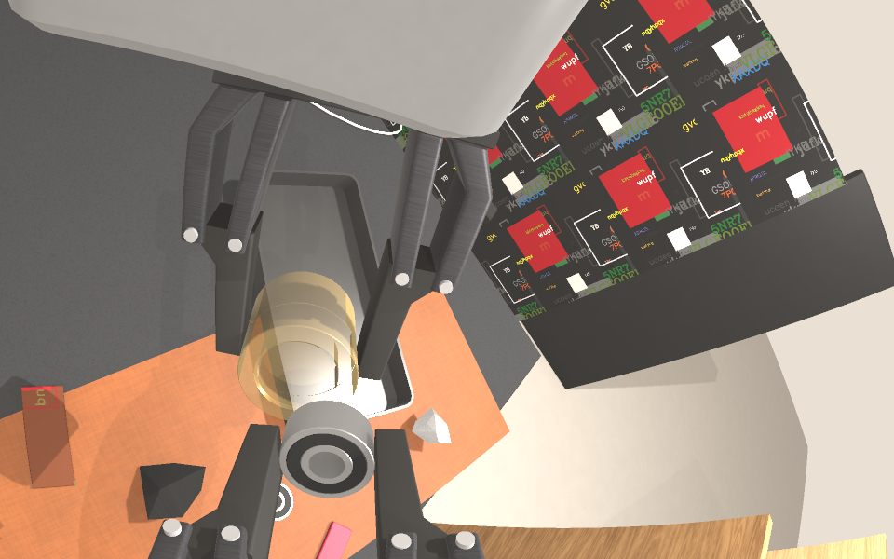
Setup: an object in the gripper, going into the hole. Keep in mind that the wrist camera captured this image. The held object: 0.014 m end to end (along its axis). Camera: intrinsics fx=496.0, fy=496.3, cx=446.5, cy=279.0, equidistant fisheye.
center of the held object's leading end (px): [329, 437]
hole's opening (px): [297, 377]
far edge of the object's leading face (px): [327, 469]
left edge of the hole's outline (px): [256, 374]
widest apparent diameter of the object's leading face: 89 px
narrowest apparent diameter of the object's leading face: 69 px
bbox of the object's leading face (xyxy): [284, 400, 373, 469]
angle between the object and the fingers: 0°
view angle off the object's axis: 39°
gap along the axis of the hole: 24.7 mm
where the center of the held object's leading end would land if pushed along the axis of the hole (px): [329, 390]
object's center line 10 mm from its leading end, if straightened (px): [329, 459]
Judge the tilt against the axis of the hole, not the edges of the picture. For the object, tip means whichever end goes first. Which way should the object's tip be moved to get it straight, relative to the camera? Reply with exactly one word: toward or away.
toward
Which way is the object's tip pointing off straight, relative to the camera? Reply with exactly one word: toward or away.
away
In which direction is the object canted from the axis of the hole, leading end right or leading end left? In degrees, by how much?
right, 4°
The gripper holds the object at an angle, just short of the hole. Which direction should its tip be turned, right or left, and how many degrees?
Left, 4 degrees
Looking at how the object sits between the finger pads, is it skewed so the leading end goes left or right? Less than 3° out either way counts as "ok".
ok
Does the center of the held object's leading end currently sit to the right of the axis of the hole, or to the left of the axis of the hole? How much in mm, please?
right, 11.9 mm
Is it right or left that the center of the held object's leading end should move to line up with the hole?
left
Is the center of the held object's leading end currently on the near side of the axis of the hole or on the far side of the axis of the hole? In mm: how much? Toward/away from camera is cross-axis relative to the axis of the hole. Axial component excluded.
far side, 4.9 mm
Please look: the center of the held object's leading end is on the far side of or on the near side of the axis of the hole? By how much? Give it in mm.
far side, 4.9 mm
